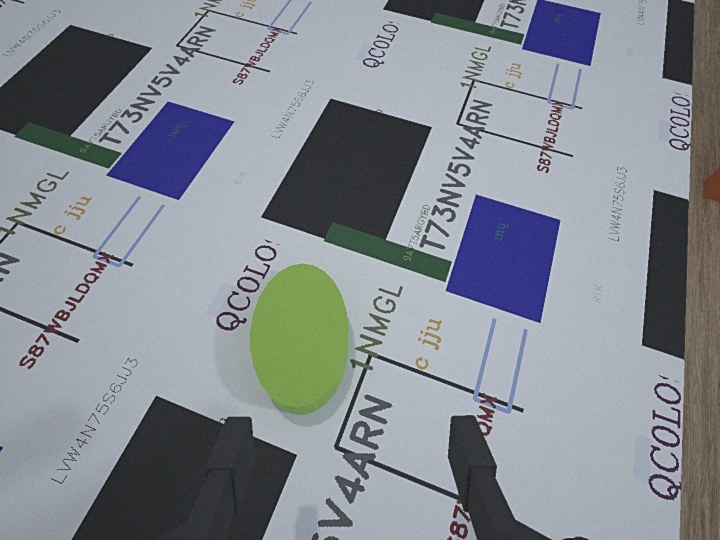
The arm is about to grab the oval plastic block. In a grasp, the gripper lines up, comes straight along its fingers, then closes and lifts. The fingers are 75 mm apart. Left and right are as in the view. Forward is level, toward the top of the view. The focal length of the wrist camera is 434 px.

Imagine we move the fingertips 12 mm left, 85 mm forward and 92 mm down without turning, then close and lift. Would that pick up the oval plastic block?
No.

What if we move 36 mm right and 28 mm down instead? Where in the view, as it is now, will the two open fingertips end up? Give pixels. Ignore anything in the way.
(348, 447) and (517, 446)

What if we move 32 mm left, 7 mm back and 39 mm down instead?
(198, 464) and (362, 462)

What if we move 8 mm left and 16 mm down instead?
(240, 442) and (421, 441)

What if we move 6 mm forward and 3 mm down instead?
(256, 422) and (446, 421)
